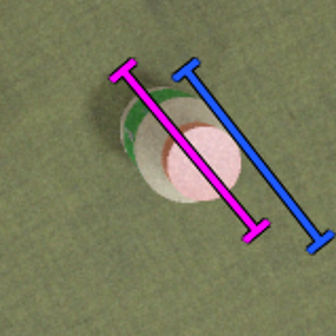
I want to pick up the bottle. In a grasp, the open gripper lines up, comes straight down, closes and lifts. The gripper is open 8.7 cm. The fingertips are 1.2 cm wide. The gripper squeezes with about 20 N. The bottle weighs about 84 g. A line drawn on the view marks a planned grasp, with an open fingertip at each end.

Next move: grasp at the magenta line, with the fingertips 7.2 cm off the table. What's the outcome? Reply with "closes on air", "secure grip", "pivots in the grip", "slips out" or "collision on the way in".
secure grip
